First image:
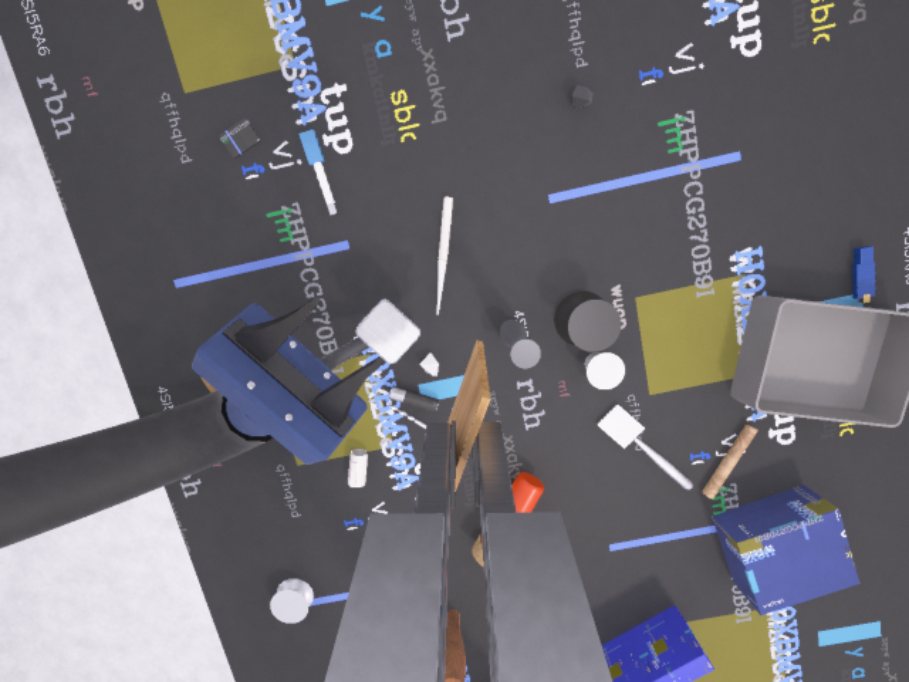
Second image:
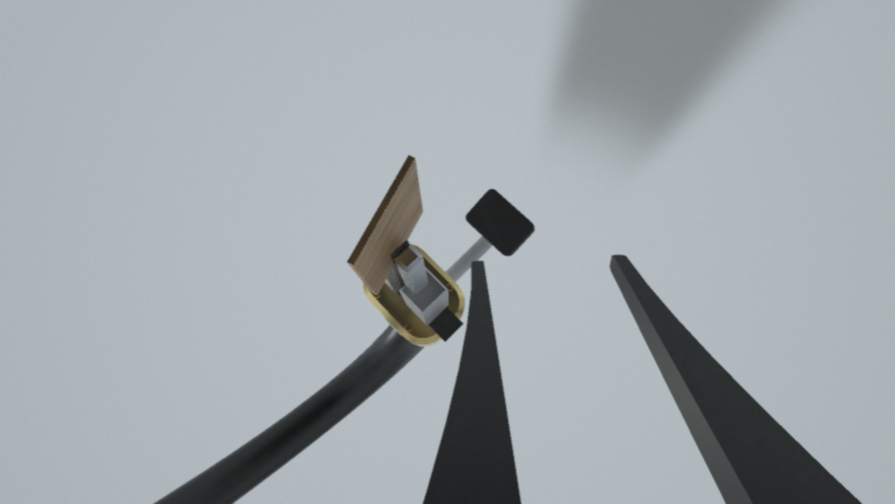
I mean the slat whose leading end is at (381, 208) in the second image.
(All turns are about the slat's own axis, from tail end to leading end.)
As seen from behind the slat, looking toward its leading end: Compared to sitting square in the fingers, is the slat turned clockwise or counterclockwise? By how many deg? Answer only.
Clockwise, 19°
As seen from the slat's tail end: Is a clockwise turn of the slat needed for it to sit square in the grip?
No
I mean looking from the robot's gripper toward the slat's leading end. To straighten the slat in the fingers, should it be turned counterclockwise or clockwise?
Counterclockwise
